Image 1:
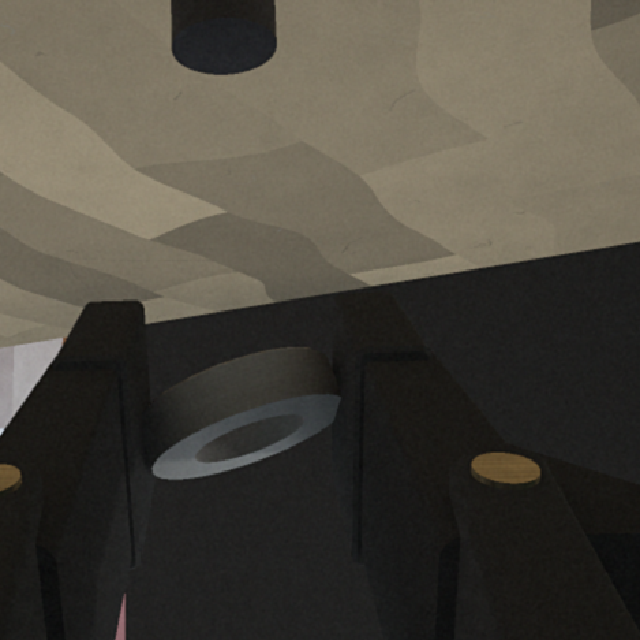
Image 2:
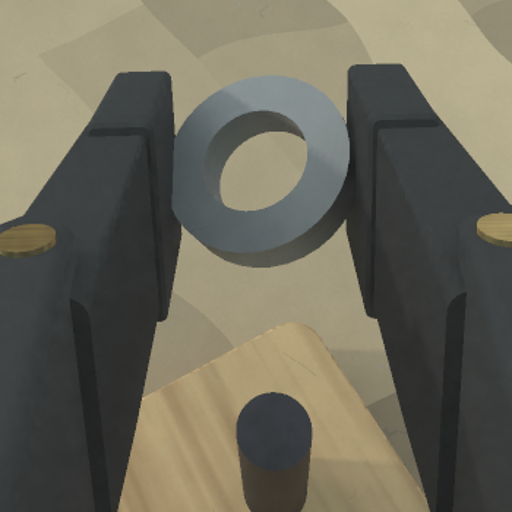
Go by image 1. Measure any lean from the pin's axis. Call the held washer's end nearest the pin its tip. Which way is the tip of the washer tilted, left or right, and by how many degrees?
Left, 18 degrees
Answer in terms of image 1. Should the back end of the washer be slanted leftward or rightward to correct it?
It should be slanted leftward.
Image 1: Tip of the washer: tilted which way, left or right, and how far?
18° to the left
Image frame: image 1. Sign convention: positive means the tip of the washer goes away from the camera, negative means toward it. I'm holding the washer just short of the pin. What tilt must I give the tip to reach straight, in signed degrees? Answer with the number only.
-10
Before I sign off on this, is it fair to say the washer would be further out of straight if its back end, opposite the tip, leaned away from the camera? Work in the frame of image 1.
No
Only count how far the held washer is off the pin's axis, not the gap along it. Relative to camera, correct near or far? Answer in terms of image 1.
Near
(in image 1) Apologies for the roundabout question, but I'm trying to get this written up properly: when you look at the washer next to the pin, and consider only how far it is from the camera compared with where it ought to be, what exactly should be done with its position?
Move it closer to the camera
